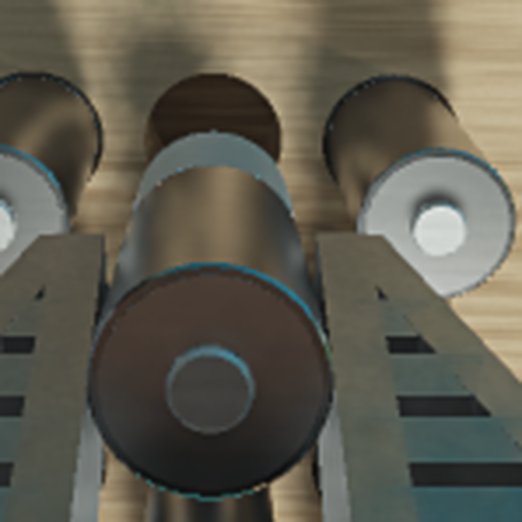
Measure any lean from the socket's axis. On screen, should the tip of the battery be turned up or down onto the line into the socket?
up
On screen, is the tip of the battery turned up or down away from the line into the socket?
down
